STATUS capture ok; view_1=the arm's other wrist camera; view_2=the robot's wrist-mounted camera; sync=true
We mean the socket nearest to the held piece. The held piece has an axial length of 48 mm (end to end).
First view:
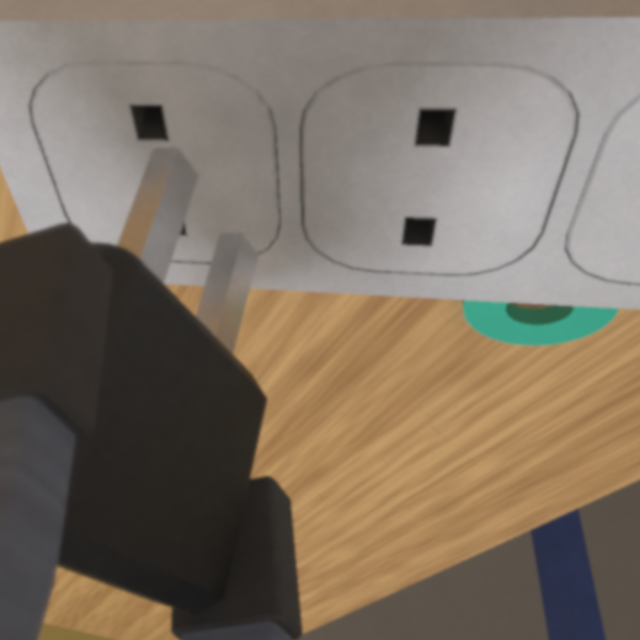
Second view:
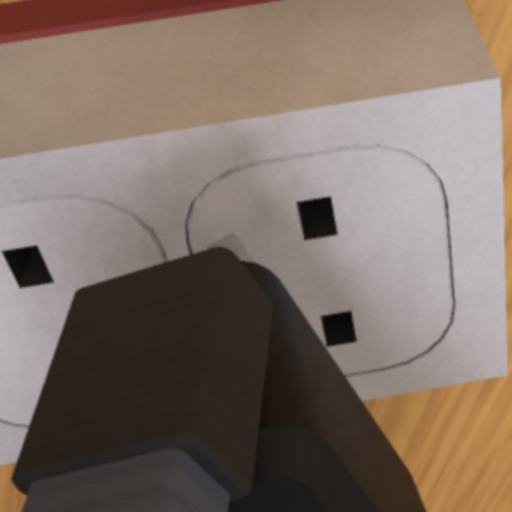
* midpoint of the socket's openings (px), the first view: [160, 175]
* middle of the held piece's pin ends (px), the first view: [210, 203]
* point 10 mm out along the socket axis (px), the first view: [148, 228]
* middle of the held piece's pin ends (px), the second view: [272, 311]
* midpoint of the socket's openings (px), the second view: [328, 276]
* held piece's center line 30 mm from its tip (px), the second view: [316, 474]
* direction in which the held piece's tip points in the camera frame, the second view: [-0.27, -0.40, 0.88]
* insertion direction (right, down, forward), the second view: [-0.13, -0.58, 0.81]
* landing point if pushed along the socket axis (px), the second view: [270, 285]
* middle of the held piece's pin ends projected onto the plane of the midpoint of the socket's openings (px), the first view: [214, 178]
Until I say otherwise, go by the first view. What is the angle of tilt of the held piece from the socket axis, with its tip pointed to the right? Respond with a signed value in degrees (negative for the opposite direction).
+6.4
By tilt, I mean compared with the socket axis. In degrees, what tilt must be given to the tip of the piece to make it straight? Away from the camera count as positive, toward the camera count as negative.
+11.8°
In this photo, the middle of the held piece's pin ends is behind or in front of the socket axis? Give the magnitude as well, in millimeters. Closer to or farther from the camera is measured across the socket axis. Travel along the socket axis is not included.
in front, 1.9 mm
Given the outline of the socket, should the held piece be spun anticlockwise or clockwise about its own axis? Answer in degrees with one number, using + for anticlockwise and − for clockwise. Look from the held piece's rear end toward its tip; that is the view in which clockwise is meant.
-17.4
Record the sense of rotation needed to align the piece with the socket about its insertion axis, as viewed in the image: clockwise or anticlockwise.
clockwise
